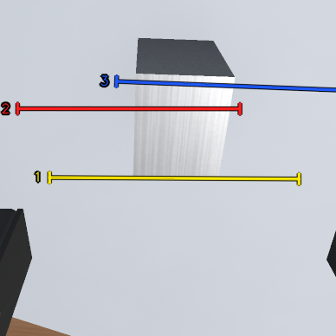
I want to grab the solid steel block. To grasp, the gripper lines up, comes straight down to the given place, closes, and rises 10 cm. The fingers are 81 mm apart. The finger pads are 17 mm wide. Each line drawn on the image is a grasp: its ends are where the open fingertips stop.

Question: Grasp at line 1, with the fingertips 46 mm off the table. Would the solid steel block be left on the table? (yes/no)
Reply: yes
